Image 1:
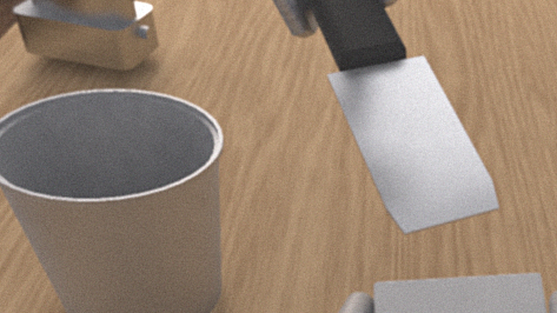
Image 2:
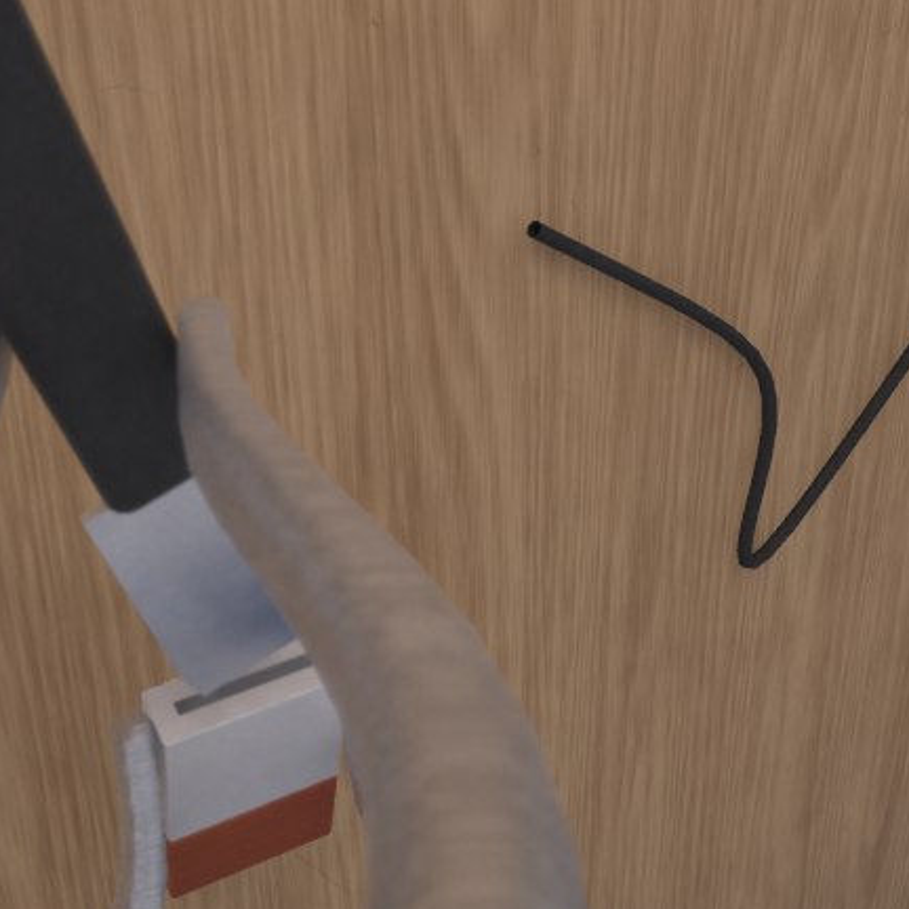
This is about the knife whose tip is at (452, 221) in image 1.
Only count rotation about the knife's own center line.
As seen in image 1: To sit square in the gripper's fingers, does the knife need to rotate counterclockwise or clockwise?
Counterclockwise
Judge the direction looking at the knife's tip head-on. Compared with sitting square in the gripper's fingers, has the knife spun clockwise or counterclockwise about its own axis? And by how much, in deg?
26° clockwise
